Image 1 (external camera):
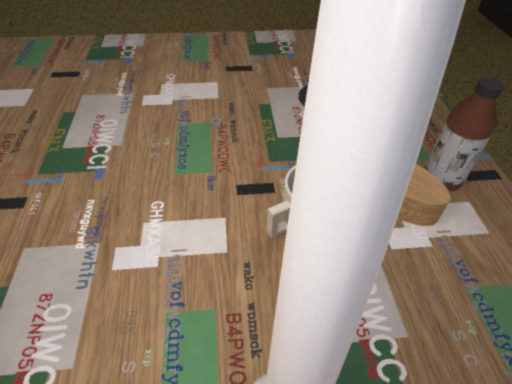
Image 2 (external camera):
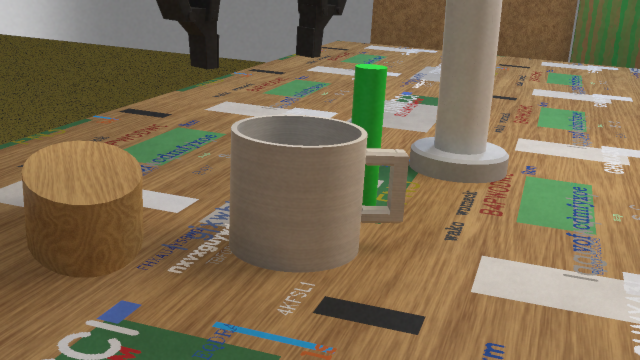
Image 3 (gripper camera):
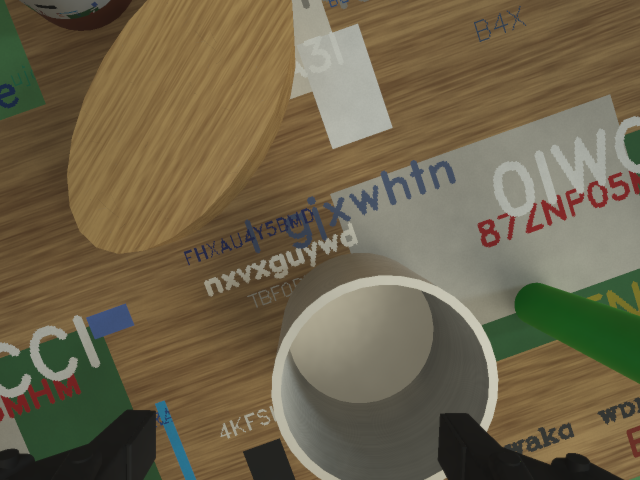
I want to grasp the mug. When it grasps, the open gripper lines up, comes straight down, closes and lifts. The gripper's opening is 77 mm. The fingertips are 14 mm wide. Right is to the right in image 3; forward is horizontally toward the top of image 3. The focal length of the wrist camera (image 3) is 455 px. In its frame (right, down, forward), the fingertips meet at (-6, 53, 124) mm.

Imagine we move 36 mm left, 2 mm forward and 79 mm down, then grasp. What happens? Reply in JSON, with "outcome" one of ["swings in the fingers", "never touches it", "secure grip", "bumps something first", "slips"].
{"outcome": "secure grip"}

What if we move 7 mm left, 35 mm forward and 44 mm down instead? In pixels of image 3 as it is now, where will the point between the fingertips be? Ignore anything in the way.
(281, 281)

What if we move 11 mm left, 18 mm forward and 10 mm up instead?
(254, 387)

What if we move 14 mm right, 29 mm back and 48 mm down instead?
(337, 444)

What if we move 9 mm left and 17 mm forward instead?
(265, 376)

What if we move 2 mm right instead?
(304, 435)

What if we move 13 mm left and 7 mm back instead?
(251, 461)

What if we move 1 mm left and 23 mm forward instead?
(294, 353)

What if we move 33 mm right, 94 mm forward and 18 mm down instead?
(409, 100)
